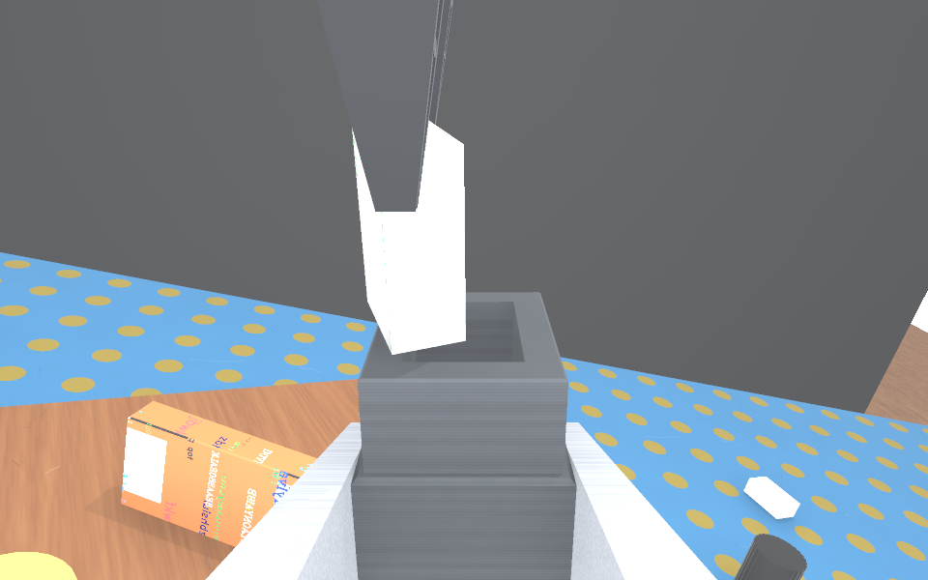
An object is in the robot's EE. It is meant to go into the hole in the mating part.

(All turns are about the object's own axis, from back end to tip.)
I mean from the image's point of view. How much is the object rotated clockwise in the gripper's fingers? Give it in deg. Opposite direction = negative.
-20
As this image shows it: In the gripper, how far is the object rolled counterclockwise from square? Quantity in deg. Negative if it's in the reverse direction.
+20
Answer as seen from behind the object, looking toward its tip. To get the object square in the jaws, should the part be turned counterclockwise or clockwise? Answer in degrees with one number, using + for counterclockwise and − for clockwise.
-20
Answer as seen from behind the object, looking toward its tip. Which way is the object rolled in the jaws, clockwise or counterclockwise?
counterclockwise
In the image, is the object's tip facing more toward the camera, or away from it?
away
